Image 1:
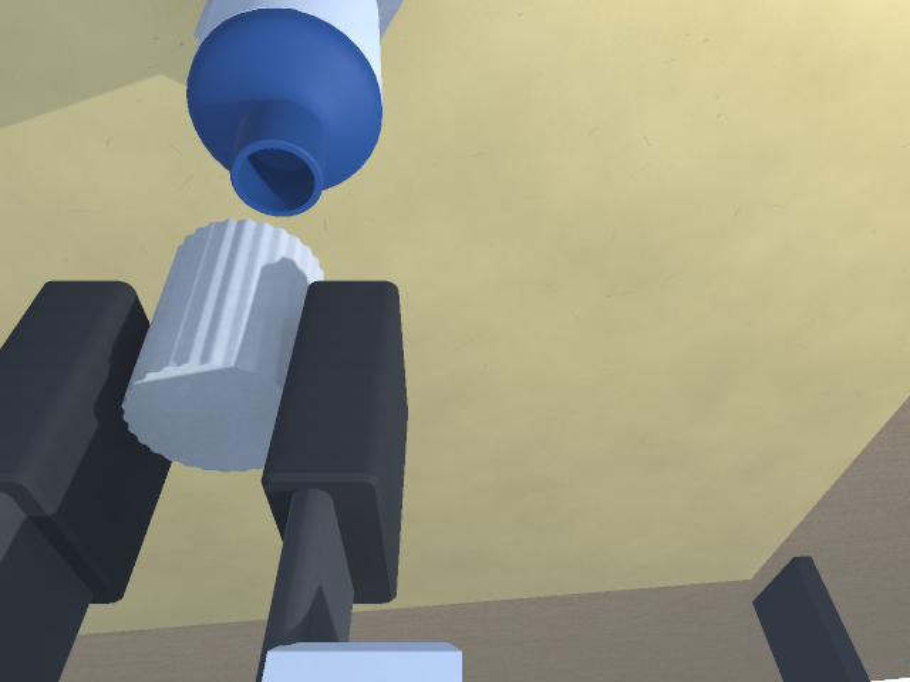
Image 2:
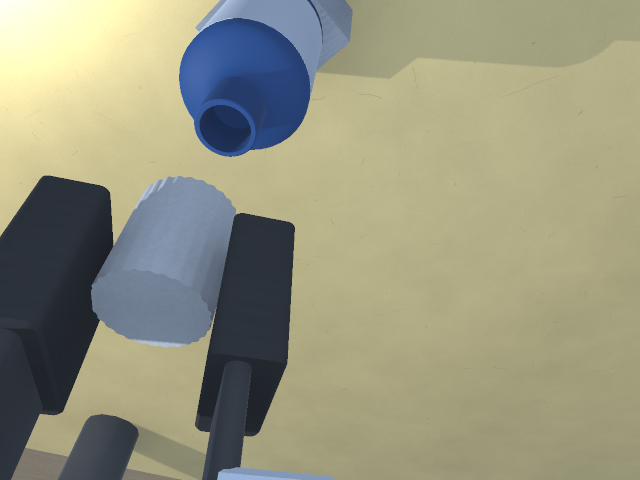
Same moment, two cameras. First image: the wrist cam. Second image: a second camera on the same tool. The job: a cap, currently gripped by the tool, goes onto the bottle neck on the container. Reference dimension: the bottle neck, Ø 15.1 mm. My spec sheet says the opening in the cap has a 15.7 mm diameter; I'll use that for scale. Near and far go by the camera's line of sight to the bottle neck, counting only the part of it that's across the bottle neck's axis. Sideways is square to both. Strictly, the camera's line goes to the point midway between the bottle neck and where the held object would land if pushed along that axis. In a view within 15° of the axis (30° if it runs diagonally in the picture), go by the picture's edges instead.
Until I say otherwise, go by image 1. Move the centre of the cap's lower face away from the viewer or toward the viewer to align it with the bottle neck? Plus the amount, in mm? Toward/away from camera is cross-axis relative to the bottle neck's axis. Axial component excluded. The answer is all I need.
3.9 mm away

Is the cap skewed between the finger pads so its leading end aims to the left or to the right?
left

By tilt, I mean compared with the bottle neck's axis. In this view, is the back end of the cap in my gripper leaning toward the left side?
Yes

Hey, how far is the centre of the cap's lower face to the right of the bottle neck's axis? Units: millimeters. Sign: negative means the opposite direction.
-1.5

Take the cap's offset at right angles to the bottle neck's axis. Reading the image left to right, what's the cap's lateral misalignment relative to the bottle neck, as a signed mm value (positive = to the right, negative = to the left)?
-1.5 mm

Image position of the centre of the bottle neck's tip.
[277, 181]

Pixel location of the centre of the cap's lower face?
[250, 278]

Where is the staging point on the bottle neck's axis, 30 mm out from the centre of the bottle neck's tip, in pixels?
[258, 307]

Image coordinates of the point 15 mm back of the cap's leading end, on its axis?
[231, 362]

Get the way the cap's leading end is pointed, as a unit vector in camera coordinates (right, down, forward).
[-0.06, -0.72, 0.69]

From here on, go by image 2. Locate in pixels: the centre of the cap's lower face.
[190, 216]

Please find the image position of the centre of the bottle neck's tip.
[225, 129]

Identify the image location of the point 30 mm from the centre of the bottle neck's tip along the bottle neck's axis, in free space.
[188, 204]

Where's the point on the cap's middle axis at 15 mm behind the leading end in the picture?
[167, 271]

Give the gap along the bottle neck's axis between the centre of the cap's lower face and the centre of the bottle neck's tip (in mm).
28.6

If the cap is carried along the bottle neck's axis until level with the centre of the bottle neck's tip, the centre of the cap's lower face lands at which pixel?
[224, 144]

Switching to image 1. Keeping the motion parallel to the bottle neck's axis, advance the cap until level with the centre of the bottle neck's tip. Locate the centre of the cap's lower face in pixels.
[270, 159]
